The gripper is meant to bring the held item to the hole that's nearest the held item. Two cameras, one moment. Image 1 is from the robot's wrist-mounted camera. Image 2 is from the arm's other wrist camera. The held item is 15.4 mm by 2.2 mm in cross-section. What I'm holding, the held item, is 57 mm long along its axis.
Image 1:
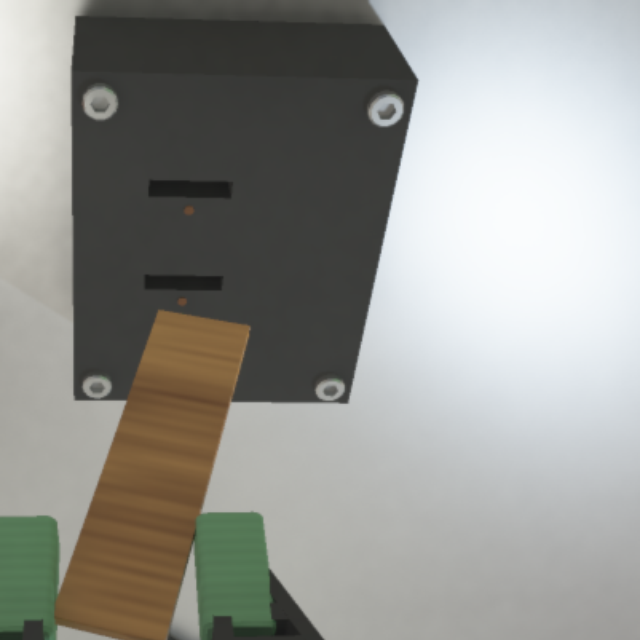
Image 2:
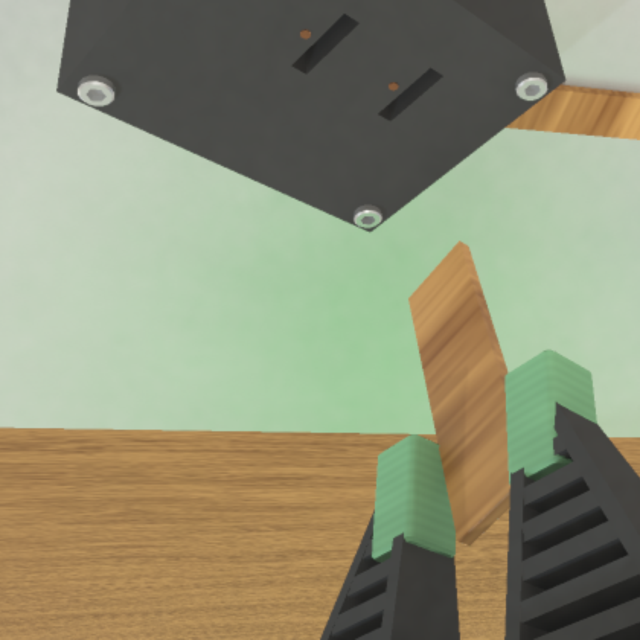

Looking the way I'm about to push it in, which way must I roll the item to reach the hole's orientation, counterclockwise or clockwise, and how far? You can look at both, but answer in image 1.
Clockwise, 2°.
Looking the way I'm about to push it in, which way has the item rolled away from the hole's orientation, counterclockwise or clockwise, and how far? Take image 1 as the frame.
Counterclockwise, 2°.
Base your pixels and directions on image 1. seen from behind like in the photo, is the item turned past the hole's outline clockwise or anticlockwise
anticlockwise
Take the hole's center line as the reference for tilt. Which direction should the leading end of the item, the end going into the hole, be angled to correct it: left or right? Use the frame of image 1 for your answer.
left
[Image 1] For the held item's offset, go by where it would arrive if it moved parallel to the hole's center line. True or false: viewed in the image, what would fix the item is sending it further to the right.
True
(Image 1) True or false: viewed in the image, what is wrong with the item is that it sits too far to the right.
False
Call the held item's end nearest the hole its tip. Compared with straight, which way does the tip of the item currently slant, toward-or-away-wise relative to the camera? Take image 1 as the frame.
Toward the camera
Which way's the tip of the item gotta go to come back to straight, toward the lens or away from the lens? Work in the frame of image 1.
Away
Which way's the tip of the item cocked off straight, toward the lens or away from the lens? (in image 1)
Toward
